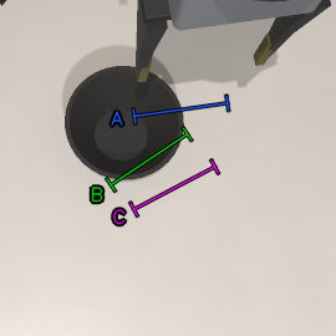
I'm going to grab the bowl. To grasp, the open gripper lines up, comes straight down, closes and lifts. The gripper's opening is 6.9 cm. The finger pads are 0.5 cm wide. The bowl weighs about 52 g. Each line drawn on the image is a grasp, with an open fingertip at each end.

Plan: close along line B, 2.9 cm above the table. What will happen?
It slips out as the fingers close.
